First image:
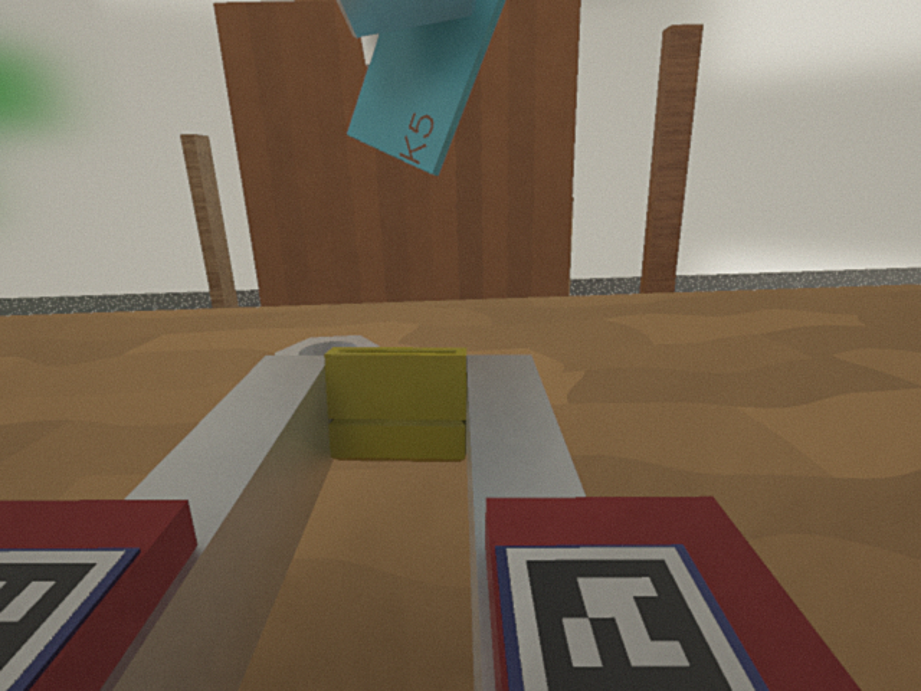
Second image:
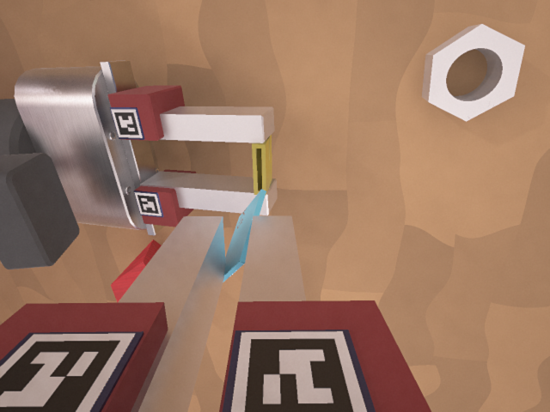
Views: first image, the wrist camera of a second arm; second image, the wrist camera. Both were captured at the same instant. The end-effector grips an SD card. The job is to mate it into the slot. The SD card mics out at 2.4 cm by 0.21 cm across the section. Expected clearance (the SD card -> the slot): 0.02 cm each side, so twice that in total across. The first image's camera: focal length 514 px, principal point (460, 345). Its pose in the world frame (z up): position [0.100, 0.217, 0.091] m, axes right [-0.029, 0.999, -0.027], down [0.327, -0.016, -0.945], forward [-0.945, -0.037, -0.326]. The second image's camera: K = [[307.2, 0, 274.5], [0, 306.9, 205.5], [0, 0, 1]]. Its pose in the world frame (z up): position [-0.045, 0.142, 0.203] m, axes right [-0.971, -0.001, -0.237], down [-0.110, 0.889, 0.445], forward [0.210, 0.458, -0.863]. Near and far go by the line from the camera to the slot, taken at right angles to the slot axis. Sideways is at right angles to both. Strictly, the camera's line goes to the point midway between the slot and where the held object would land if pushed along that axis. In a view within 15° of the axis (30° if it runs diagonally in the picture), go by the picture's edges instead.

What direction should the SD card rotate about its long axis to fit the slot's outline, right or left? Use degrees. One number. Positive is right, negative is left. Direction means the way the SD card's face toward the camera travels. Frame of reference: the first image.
32
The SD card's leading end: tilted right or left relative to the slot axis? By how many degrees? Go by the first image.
22° left
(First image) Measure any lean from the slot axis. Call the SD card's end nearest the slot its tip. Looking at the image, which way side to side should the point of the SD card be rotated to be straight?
Right
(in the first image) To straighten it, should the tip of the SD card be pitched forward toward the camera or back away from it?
The tip should be pitched forward toward the camera.
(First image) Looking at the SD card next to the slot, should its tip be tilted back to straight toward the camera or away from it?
Its tip should be tilted back toward the camera.
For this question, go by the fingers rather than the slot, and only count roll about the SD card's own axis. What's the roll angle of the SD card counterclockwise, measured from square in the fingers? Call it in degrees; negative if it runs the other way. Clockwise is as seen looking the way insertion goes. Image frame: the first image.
-27
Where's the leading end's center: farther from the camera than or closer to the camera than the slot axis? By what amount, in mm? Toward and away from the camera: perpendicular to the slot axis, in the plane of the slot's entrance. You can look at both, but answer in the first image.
4.0 mm farther
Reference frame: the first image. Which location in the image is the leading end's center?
(390, 154)
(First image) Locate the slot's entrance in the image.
(397, 350)
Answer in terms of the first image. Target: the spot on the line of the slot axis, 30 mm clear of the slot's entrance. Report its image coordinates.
(393, 201)
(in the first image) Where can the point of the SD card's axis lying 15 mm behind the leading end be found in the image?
(417, 77)
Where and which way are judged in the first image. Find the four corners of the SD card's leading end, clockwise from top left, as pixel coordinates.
(346, 134), (353, 137), (438, 176), (431, 174)
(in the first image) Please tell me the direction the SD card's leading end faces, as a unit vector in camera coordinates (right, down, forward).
[-0.39, 0.87, 0.30]
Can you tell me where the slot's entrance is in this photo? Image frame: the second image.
(259, 170)
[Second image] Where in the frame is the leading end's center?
(252, 204)
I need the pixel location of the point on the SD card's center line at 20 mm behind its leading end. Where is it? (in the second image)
(238, 245)
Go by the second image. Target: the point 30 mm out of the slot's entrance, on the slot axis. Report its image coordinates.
(247, 196)
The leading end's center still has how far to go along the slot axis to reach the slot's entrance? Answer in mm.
39.2 mm
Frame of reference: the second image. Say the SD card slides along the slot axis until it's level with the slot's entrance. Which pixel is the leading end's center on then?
(266, 169)
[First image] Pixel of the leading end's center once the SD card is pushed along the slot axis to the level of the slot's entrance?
(395, 346)
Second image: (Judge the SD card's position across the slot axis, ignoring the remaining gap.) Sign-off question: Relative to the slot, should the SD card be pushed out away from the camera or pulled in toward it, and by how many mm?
Out away from the camera, 2.4 mm
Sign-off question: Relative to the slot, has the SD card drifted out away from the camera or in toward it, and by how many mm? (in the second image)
In toward the camera, 2.4 mm
